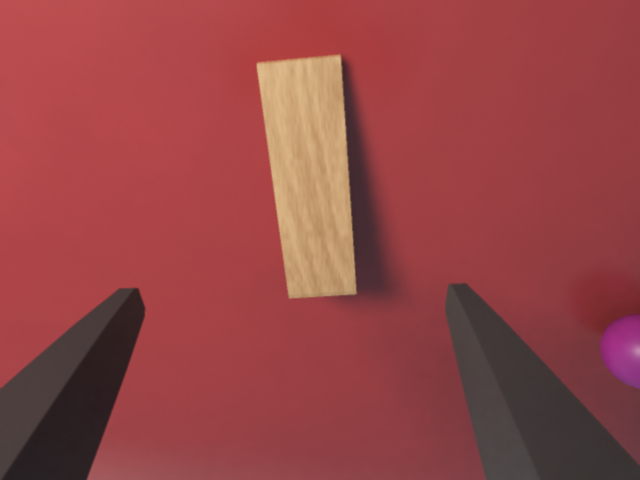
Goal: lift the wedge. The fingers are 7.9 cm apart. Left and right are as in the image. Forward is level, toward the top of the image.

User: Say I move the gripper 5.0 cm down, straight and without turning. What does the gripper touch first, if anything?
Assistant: Nothing
